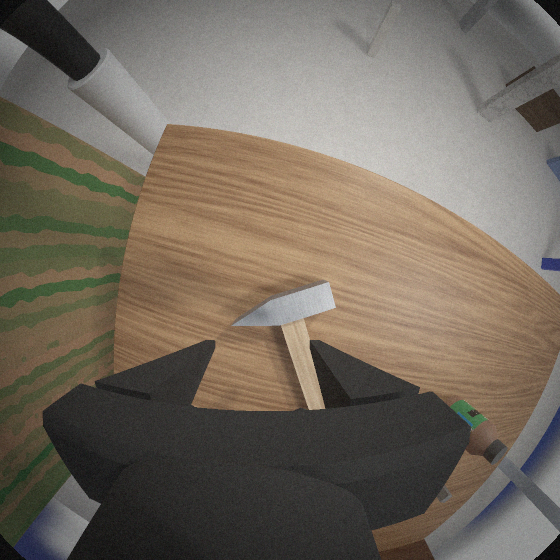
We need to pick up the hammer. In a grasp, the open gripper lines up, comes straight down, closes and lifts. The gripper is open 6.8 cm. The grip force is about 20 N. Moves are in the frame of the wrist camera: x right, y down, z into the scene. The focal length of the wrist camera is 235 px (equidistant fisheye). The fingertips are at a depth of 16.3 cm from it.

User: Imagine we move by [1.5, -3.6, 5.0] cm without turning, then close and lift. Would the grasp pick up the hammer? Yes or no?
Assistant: No
